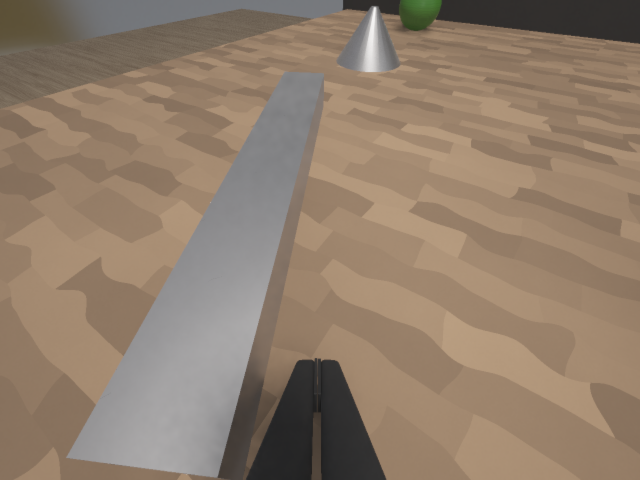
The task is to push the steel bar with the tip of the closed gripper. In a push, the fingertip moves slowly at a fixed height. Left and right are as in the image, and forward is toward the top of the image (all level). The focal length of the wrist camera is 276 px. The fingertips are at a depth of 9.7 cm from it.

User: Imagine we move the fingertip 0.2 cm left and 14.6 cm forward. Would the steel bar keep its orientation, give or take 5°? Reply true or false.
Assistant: true

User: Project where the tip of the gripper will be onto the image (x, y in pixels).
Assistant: [315, 150]
